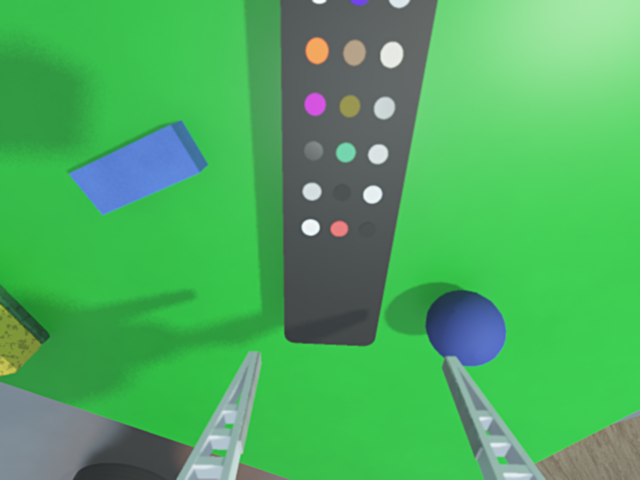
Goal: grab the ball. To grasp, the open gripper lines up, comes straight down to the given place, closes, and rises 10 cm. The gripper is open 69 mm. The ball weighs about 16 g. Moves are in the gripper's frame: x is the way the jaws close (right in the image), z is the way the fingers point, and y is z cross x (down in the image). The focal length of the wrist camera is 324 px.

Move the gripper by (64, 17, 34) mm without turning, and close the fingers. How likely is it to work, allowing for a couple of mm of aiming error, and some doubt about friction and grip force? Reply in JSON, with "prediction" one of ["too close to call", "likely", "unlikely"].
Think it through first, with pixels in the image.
Open fingertips: (405, 328) and (544, 332)
Their height above the table: 22 mm
Way in: clear.
The fingers overlap it by 15 mm from their tips.
Width at the pads: 35 mm
Once gripped, the pads press on it about 10° from head-on.
Weight: about 16 g
Center of mass: (463, 327), 1 mm horizontally from the middle of where it's gripped
The pads can hold that.
Answer: {"prediction": "likely"}
